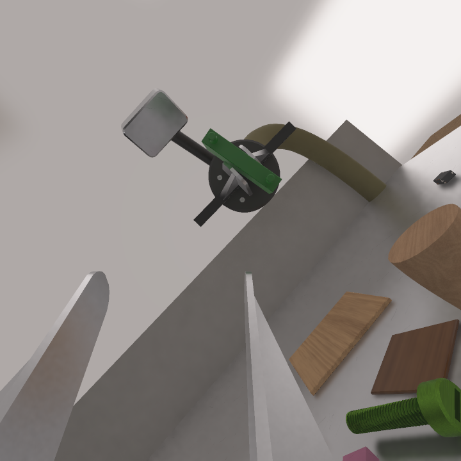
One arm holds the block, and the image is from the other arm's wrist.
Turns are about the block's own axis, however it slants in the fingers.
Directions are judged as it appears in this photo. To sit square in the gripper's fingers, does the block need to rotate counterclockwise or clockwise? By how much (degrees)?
9 degrees clockwise
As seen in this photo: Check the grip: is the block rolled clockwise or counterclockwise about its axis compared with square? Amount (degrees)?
9 degrees counterclockwise
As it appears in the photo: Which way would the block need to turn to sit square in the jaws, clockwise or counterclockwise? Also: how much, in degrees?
9 degrees clockwise
